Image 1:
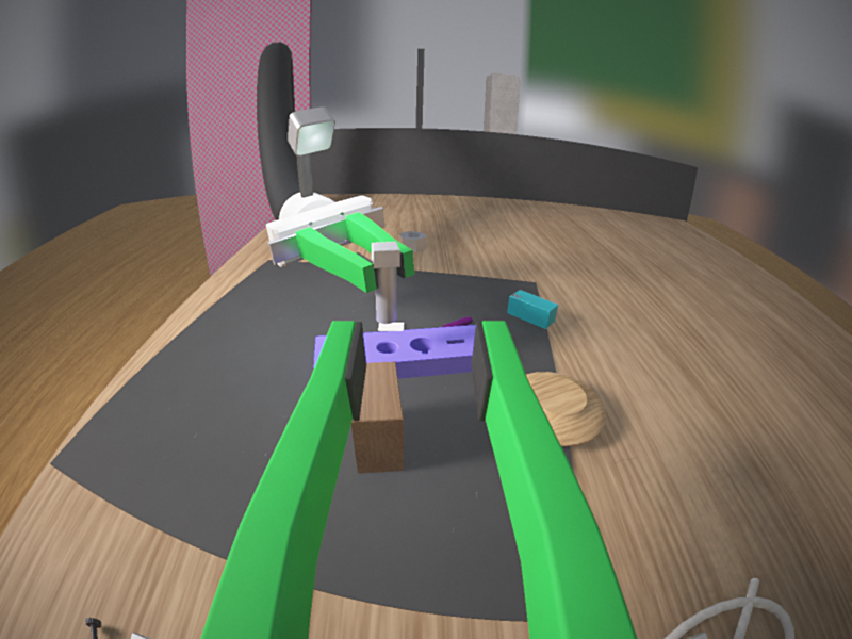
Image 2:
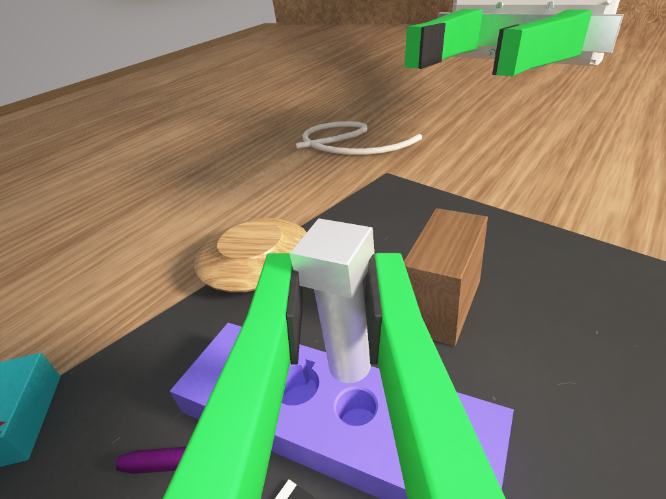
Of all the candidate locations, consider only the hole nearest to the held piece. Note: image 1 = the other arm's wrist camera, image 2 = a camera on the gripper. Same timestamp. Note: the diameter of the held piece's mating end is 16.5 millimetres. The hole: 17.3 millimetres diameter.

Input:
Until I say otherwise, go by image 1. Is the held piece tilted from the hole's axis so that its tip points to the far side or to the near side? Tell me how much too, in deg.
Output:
0°
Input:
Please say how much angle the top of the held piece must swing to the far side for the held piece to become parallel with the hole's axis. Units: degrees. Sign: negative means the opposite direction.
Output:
0
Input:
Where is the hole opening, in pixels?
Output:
x=387, y=347
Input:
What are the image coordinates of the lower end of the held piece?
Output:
x=386, y=319
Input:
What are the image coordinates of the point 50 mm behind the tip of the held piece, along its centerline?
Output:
x=385, y=261
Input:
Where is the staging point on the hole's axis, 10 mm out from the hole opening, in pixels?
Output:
x=387, y=337
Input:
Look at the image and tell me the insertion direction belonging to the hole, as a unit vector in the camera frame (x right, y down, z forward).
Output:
[-0.03, 0.86, 0.50]
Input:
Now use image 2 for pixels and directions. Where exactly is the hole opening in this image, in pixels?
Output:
x=355, y=405
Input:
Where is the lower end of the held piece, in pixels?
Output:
x=350, y=366
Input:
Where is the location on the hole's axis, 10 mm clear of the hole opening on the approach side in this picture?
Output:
x=353, y=391
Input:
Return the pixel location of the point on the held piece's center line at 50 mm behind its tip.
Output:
x=336, y=269
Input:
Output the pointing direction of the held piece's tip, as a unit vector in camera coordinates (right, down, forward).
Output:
[0.11, 0.79, 0.61]
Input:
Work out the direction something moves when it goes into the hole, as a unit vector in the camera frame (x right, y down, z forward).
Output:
[0.11, 0.79, 0.60]
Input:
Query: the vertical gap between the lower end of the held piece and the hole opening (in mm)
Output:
27 mm
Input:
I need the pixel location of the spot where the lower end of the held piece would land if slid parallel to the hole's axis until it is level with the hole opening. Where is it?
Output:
x=355, y=405
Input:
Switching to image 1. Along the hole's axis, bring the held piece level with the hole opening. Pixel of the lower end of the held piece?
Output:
x=387, y=347
